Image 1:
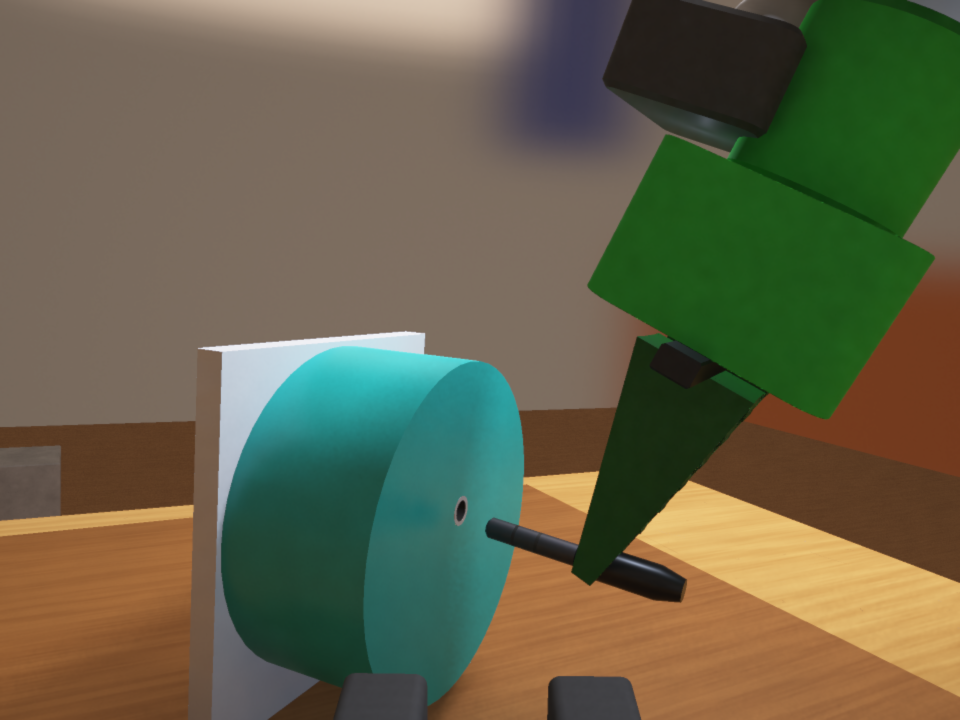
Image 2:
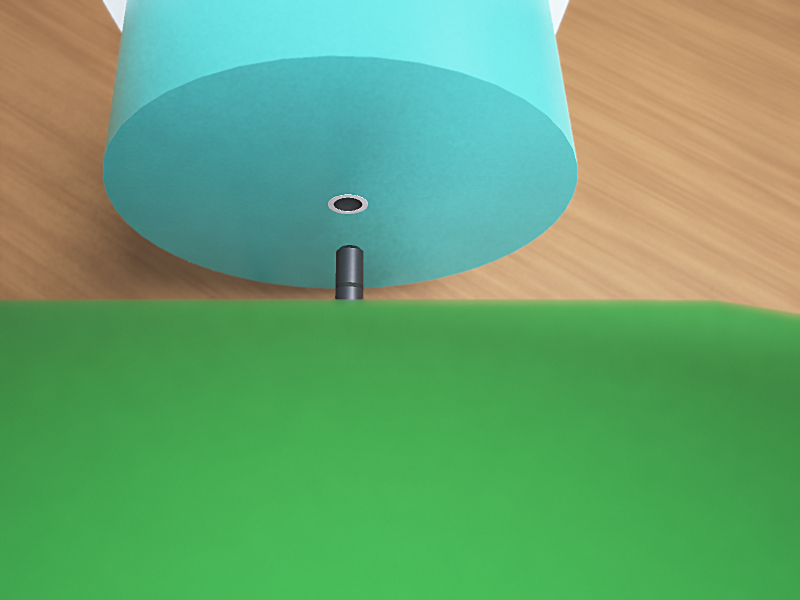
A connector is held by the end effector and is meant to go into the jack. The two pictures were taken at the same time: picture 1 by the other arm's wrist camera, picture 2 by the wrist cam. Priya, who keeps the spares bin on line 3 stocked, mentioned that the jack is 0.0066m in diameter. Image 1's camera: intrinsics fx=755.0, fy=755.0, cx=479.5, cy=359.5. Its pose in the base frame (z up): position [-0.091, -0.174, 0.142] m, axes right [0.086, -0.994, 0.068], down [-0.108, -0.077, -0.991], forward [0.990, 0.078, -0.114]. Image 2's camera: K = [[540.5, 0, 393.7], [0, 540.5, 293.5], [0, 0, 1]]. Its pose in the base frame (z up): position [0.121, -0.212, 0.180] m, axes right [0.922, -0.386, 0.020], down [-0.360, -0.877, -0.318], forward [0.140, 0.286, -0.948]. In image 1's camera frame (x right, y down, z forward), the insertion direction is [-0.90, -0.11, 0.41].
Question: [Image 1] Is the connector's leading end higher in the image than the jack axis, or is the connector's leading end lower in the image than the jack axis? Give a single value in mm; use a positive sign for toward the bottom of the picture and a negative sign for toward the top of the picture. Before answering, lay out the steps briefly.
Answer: Leading end at x=488, y=526, jack at x=460, y=510
Gap along the axis ≈ 9.7 mm
Pushed straight in, it lands at x=460, y=520
Its miss has a component of 9.6 px toward the bottom of the picture
Scale that way ≈ 3.28 px/mm
Offset = 9.6 / 3.28 = 2.9 mm
So: +2.9

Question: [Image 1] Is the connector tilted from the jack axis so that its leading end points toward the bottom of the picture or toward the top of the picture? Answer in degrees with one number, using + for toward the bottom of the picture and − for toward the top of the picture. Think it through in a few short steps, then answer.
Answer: Leading end at x=488, y=526
50 mm back along its center line: x=647, y=579
If it were straight, that would be at x=651, y=562
The difference has a component of 16.7 px toward the bottom of the picture
At about 3.69 px/mm, that's 16.7 / 3.69 = 4.5 mm
Its back end leans asin(4.5 / 50) = 5° that way, so its leading end points toward the top of the picture
So: -5

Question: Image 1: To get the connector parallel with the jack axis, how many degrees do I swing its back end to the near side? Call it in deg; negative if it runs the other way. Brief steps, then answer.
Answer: If it were straight, the connector would be seen about 68° from end-on
It's seen about 68° from end-on
Its back end leans 68 - 68 = 0°
So: 0

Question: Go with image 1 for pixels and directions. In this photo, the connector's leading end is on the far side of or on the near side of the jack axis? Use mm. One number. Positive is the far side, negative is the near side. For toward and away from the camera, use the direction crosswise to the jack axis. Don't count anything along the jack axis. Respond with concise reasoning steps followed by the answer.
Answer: Image 1: leading end at x=488, y=526, jack at x=460, y=510
Image 2: leading end at x=350, y=248, jack at x=348, y=204
Let g be the gap along the axis, d the offset away from image 1's camera, and s the offset downward in image 1
s ≈ 2.9 mm
In image 1 it looks 9.3 mm out along the axis: 0.91 g + 0.41 d = 9.3
In image 2 it looks 0.3 mm across the axis (right is positive): 0.96 d - 0.29 s = 0.3
Solving: g = 9.7 mm, d = 1.2 mm
So: +1.2
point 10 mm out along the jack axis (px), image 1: x=490, y=517
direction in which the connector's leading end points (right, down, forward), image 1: [-0.88, -0.19, 0.44]
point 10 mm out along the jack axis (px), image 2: x=348, y=244
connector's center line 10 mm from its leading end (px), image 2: x=349, y=290
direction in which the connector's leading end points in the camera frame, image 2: [0.00, -0.97, 0.24]
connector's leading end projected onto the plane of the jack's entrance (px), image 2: x=349, y=210

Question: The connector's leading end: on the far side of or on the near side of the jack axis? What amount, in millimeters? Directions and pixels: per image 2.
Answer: far side, 3.1 mm
